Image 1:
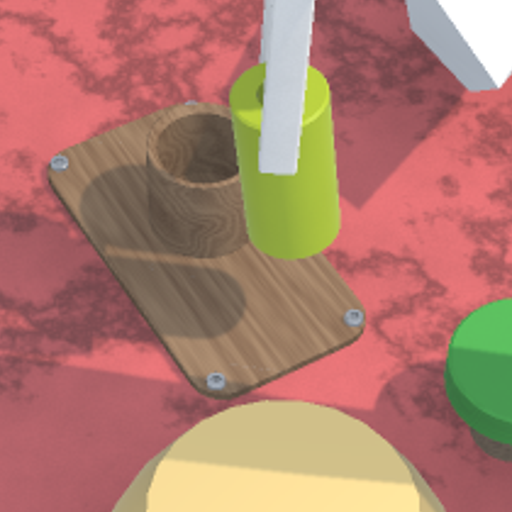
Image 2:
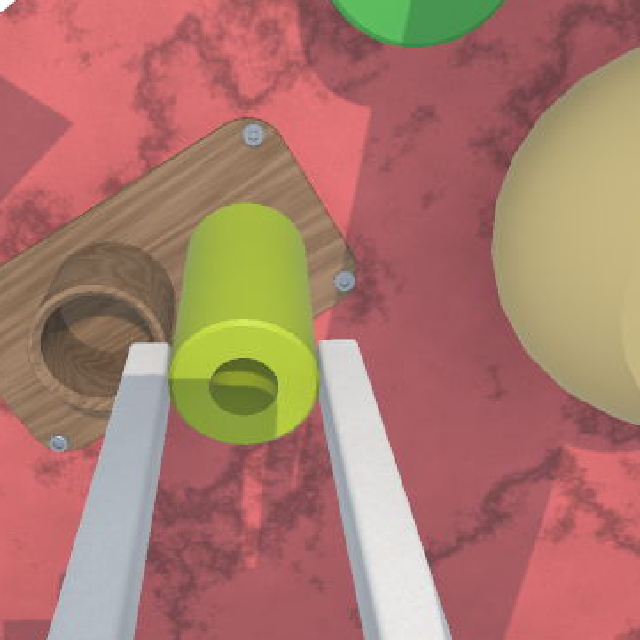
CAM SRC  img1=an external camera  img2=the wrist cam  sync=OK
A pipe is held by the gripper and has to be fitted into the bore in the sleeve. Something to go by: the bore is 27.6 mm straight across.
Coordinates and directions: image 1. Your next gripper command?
Tilt the pipe's back end 6° right, pivoting on its tip. Shift the pipe 26 mm left and 36 mm away from the camera. Then slide it straight in.
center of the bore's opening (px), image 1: x=203, y=143
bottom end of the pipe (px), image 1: x=293, y=223
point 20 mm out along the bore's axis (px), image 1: x=203, y=94
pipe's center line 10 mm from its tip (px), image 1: x=290, y=199
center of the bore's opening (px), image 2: x=96, y=350
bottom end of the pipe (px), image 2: x=246, y=258
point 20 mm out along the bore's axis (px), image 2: x=83, y=390
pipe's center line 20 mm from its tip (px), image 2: x=245, y=302
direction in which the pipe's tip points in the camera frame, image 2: [0.01, -0.50, 0.86]
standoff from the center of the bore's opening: 8 mm
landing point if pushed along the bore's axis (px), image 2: x=246, y=246
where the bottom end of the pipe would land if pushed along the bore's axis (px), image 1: x=292, y=241
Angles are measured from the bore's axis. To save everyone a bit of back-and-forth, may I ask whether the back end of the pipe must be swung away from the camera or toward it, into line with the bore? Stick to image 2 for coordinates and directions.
Toward
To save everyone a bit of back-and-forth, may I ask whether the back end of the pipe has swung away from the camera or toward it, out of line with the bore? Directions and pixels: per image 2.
Away
